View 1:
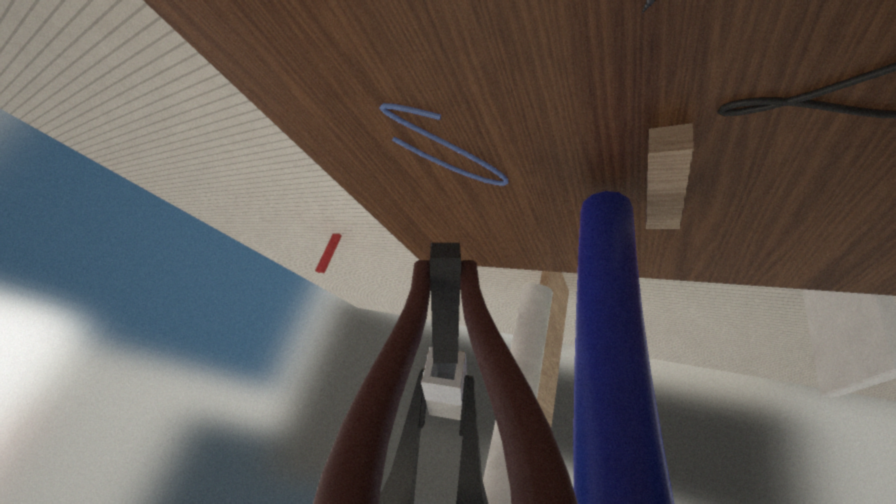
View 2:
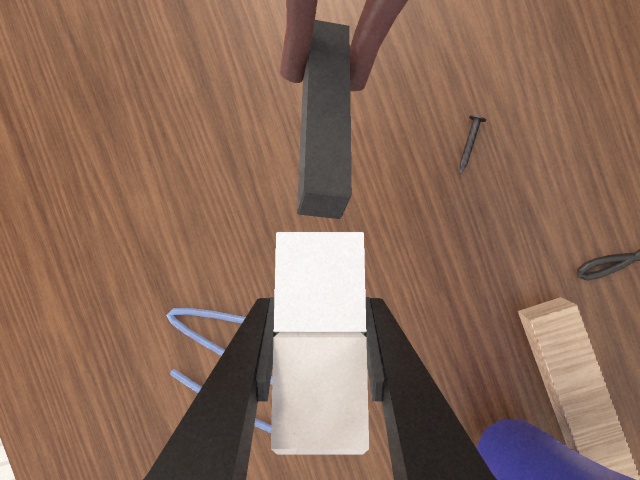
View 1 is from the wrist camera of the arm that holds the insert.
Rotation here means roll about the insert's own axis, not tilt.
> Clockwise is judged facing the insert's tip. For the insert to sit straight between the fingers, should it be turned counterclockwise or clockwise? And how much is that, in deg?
0 degrees
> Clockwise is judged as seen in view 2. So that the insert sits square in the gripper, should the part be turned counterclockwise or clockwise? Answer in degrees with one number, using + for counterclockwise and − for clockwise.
0
